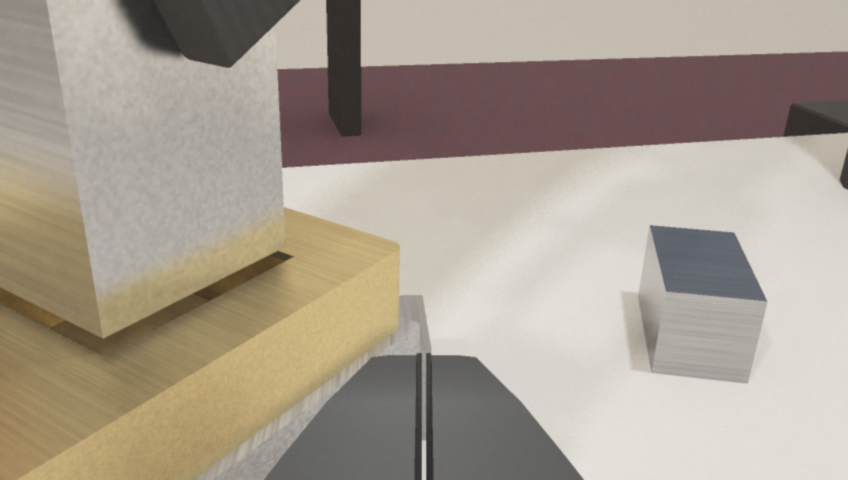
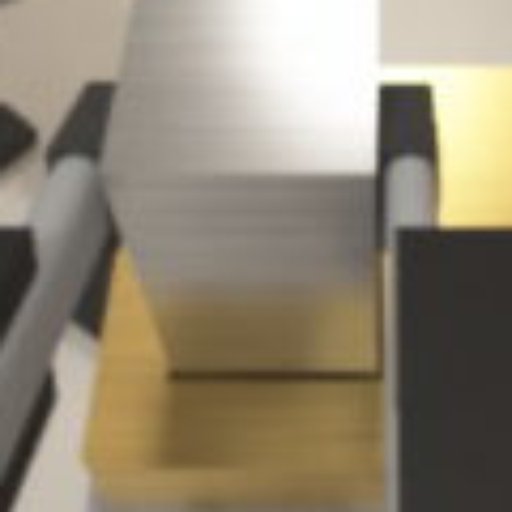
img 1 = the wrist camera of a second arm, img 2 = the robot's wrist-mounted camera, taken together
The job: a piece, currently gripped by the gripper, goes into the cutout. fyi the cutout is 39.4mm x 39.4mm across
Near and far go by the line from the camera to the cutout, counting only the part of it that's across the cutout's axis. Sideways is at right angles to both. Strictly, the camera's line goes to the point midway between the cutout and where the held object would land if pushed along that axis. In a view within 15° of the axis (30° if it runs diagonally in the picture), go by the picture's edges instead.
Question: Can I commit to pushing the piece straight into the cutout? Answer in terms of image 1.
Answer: Yes. It's lined up and straight, so slide it straight in.
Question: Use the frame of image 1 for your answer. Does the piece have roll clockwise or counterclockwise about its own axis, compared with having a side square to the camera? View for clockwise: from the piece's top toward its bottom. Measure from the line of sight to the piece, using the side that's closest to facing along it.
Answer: Counterclockwise
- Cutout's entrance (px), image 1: x=129, y=266
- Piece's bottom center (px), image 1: x=127, y=255
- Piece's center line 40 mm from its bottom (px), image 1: x=94, y=26
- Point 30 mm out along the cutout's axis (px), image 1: x=105, y=102
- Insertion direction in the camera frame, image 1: [-0.03, 0.91, 0.42]
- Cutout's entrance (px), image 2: x=281, y=282
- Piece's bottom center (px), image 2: x=280, y=277
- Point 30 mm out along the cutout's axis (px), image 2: x=269, y=204
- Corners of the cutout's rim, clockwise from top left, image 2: x=195, y=199, x=378, y=199, x=377, y=376, x=171, y=376
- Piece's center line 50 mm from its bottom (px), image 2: x=257, y=133
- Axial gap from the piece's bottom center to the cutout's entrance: 2.2 mm
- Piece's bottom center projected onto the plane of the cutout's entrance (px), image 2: x=280, y=282
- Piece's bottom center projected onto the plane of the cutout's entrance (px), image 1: x=129, y=266
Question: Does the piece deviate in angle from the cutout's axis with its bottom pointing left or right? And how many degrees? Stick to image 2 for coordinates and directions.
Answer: 0 deg
